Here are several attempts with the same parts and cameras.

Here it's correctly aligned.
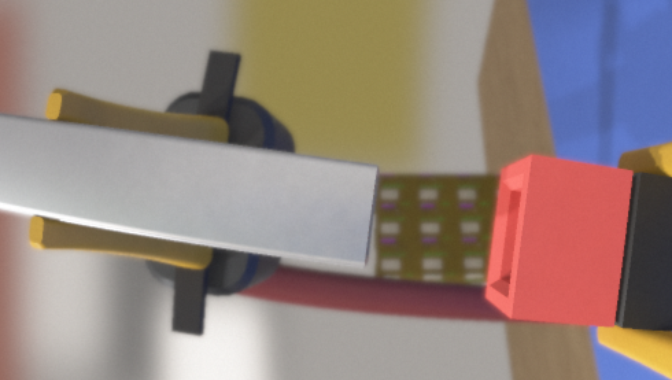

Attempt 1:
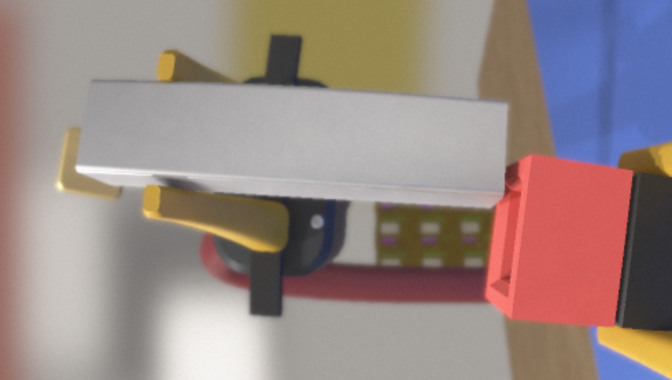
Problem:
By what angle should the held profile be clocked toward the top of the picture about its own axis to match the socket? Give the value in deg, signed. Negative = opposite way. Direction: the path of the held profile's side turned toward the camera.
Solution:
-6.0

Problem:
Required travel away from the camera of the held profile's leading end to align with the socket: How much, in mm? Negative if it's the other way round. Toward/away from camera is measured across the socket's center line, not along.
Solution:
-4

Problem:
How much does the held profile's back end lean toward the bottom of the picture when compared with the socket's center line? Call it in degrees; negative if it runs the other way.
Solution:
4.4

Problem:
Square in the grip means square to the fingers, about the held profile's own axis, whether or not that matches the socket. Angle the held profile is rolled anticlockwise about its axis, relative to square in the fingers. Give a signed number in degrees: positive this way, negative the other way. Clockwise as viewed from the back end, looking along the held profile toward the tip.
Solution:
6.0

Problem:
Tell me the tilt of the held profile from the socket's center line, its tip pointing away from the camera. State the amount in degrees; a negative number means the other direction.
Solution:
-0.6

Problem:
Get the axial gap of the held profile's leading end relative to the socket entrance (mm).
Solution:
3

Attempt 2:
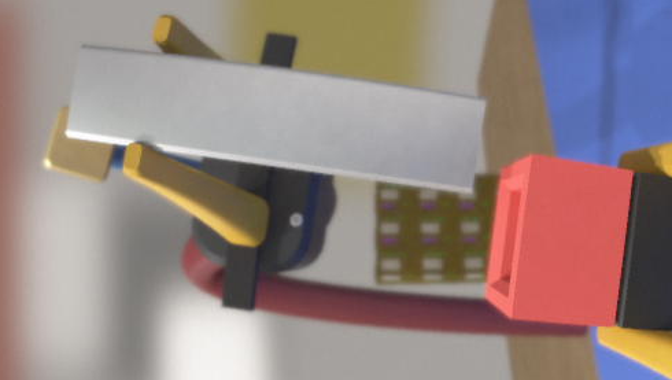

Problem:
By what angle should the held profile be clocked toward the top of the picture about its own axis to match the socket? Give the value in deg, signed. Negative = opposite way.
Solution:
5.6

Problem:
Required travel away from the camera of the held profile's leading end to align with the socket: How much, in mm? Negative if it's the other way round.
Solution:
-7

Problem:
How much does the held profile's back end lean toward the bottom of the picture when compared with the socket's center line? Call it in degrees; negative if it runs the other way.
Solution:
0.0

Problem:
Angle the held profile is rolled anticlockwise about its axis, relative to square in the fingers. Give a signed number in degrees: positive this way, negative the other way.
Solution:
-9.0

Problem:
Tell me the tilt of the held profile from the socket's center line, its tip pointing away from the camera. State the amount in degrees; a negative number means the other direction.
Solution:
0.0

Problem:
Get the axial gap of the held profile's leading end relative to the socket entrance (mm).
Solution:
8

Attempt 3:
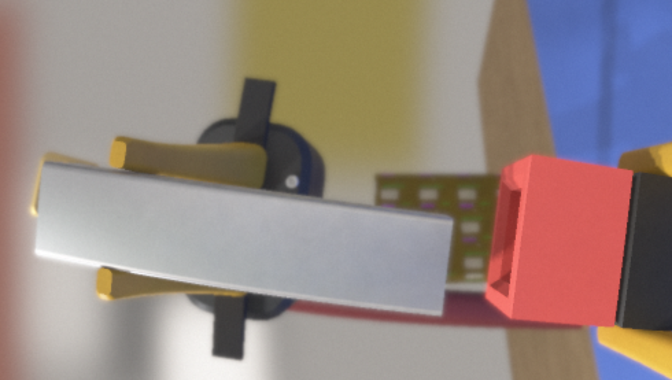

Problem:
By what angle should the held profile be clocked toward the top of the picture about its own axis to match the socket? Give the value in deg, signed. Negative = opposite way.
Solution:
2.9

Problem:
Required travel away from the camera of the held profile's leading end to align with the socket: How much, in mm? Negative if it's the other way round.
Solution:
-4

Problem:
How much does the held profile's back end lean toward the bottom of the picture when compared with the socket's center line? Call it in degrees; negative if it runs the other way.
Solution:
0.2

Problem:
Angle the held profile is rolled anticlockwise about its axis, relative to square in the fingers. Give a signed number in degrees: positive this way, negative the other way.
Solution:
-2.9

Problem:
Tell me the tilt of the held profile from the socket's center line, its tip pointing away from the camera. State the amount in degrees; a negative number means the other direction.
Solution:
0.1

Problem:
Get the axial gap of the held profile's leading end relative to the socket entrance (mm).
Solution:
12

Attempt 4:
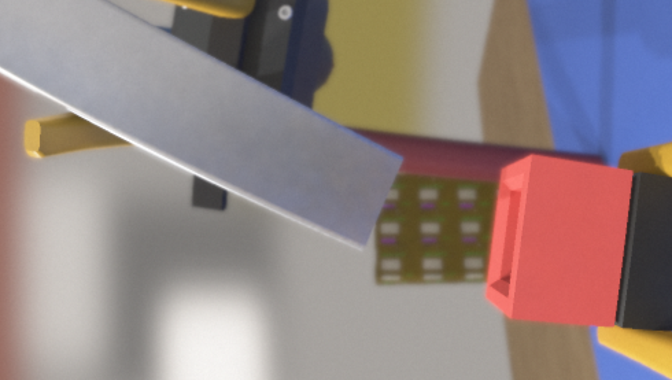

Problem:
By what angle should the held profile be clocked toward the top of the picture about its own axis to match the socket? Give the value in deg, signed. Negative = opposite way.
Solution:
-0.2

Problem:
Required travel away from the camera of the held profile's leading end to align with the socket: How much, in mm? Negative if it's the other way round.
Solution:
-1

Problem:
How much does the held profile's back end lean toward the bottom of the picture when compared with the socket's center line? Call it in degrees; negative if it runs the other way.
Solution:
-16.3

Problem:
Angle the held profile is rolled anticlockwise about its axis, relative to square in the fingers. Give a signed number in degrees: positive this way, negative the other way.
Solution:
11.0

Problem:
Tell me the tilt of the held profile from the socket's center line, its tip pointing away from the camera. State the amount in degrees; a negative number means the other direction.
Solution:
20.1

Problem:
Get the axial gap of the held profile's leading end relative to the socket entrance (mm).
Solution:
29

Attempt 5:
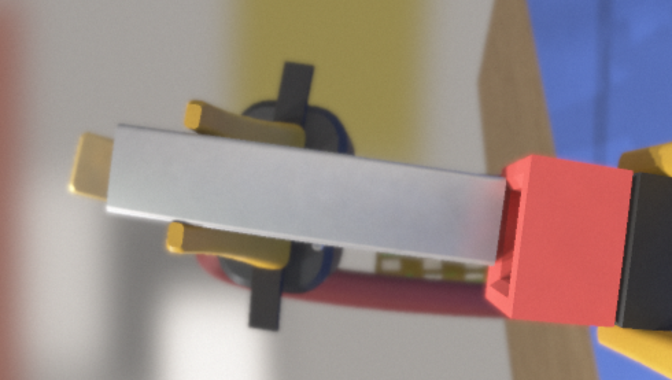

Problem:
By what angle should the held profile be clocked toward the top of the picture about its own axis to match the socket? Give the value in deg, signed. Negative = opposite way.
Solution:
3.5

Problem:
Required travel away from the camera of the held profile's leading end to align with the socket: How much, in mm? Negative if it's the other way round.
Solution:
-16

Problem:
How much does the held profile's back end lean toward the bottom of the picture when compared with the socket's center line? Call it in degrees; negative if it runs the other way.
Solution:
0.0

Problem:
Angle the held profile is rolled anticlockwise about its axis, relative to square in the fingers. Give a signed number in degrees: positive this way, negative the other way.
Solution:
-3.5

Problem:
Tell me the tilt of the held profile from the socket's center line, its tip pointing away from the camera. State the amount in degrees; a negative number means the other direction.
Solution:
0.0

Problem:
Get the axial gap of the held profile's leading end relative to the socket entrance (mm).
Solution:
0

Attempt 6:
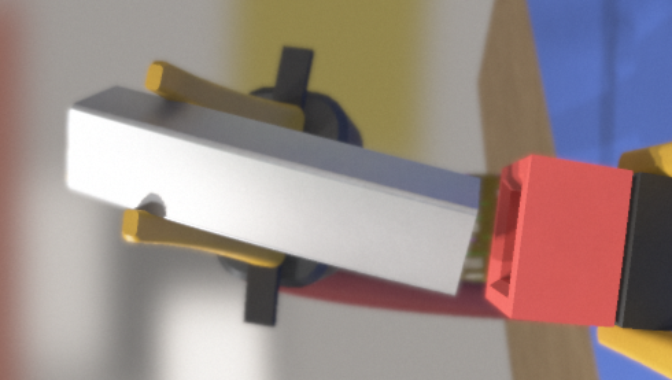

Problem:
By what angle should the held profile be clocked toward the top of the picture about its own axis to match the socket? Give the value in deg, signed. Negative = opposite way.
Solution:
24.6

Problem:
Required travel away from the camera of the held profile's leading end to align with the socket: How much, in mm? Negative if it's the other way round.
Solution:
-2

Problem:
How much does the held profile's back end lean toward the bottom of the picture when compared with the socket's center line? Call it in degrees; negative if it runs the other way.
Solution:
-6.4

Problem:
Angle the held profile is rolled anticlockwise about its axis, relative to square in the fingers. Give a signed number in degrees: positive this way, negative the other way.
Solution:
-24.5

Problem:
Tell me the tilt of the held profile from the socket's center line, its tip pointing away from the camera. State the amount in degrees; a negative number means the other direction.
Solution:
-3.2

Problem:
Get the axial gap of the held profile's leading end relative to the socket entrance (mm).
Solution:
8
